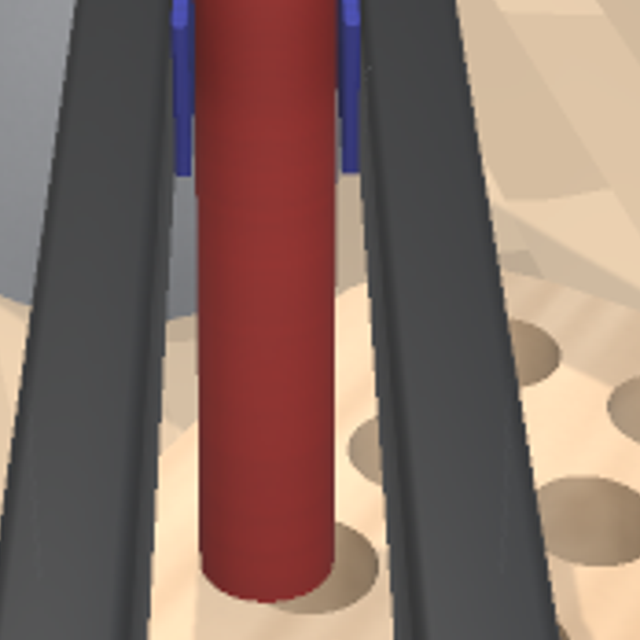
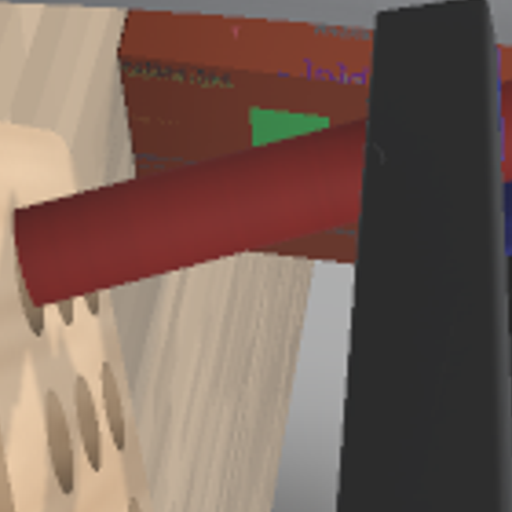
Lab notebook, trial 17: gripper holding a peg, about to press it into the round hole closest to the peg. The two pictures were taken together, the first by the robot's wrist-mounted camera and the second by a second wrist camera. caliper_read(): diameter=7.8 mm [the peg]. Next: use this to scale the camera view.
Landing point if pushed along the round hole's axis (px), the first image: (266, 564)
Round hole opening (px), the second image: (29, 285)
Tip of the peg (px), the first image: (266, 558)
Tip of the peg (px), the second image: (25, 258)
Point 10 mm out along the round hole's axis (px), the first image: (308, 416)
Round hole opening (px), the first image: (309, 564)
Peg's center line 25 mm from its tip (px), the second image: (336, 176)
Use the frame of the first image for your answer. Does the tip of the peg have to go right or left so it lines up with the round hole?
Right
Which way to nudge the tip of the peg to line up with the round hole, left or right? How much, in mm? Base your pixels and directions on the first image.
Right, 2.5 mm
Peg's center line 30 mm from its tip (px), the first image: (265, 75)
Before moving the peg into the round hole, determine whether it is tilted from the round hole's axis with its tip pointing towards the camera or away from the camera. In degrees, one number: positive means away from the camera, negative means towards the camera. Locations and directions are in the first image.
-4.0
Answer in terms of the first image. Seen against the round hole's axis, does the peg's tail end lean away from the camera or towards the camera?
Away
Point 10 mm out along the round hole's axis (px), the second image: (154, 255)
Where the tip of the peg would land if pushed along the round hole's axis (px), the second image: (20, 259)
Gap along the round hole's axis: 0.4 mm
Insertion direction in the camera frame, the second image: [-0.97, 0.22, -0.05]
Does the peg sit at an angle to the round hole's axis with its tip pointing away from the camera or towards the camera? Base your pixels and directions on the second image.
Towards
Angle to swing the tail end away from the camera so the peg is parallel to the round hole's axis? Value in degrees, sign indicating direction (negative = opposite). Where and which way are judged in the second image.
-3.6
